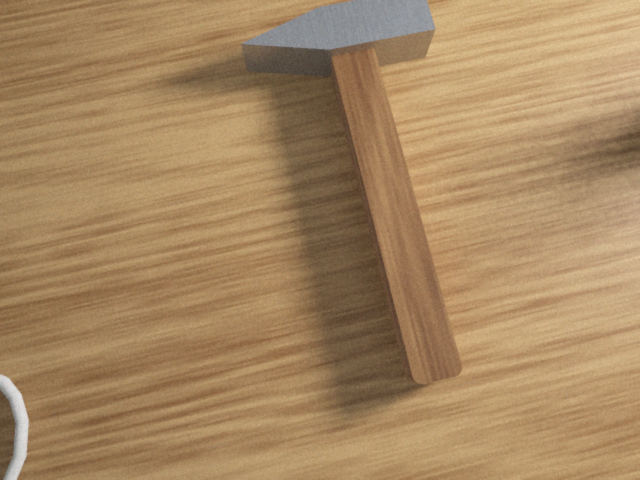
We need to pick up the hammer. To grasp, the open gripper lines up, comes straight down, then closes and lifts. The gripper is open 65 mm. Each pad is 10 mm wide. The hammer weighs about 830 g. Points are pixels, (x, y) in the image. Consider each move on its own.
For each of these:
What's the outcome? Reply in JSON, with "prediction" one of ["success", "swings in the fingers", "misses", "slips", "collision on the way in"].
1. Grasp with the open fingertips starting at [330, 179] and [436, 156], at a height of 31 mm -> {"prediction": "misses"}
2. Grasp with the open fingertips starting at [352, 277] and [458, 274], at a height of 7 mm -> {"prediction": "swings in the fingers"}
